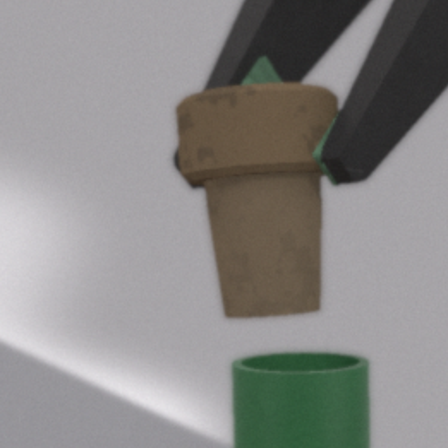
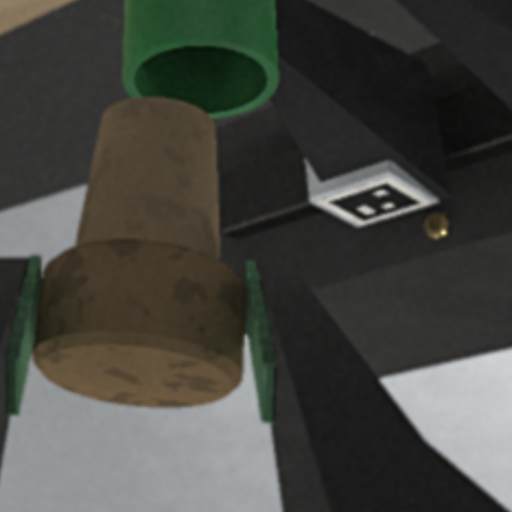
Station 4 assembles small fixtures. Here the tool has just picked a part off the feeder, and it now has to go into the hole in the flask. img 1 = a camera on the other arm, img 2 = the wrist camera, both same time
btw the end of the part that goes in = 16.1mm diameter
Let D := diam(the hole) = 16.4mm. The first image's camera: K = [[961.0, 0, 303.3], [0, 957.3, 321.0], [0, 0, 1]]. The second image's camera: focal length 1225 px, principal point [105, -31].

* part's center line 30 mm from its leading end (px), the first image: [256, 97]
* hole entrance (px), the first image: [300, 361]

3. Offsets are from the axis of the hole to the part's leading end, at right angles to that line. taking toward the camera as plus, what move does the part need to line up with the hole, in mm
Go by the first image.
+3.4 mm

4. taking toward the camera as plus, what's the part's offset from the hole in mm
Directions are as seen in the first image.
-3.4 mm
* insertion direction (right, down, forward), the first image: [0.01, 0.99, 0.12]
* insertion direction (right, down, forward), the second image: [0.04, -0.81, 0.58]
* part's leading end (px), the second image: [158, 125]
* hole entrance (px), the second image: [200, 81]
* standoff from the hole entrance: 6.3 mm

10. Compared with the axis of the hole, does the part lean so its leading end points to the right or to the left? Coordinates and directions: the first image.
right

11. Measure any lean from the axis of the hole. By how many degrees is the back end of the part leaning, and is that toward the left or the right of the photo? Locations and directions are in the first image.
3.2°, toward the left.
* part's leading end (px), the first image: [272, 313]
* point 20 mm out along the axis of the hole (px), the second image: [202, 234]
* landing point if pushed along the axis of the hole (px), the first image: [273, 358]
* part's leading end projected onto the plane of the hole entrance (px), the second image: [159, 79]
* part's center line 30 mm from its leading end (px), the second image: [135, 377]
